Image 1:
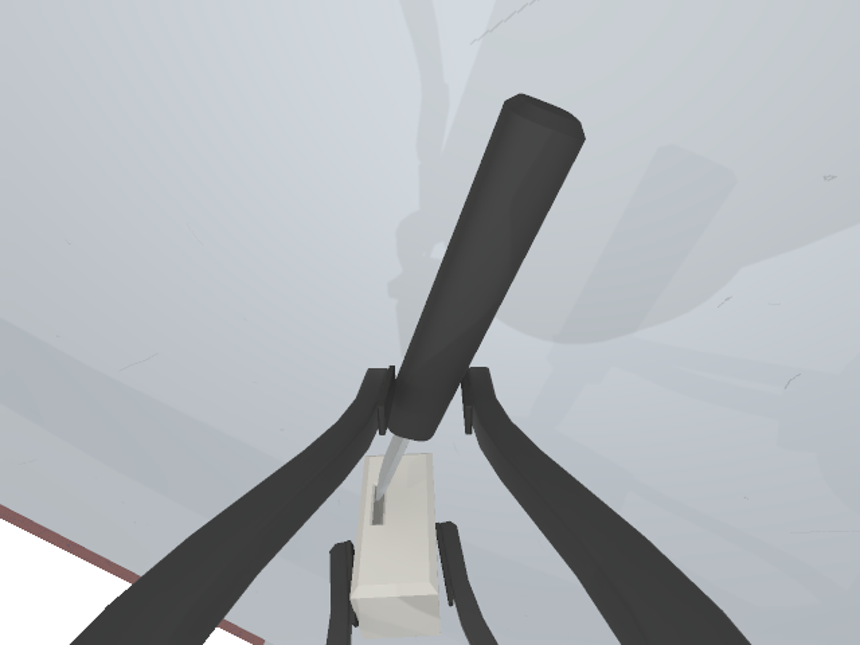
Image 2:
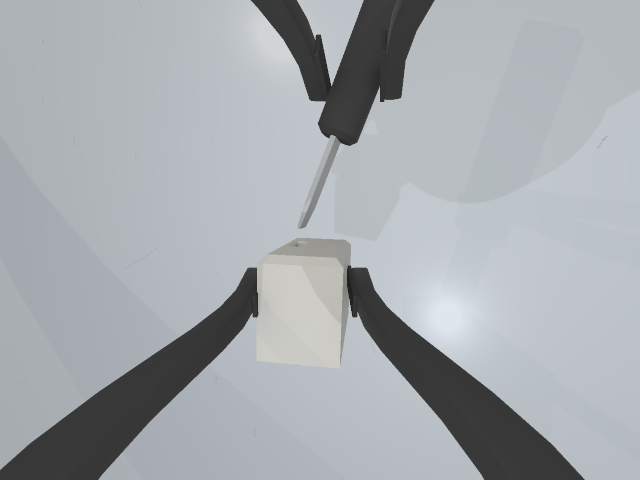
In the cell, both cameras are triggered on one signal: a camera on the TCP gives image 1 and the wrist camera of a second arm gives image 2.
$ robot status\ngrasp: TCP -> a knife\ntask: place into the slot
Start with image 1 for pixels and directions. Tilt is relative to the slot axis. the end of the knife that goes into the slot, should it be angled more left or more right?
right

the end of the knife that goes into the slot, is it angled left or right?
left

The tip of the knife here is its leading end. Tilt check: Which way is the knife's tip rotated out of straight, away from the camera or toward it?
The tip is rotated 5° away from the camera.

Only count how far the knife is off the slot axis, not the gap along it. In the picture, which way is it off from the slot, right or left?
right

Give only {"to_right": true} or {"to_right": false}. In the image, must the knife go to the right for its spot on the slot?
{"to_right": false}

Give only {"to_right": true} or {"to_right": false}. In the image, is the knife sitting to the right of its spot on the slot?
{"to_right": true}

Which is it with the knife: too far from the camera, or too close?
Too far from the camera, 2 mm.
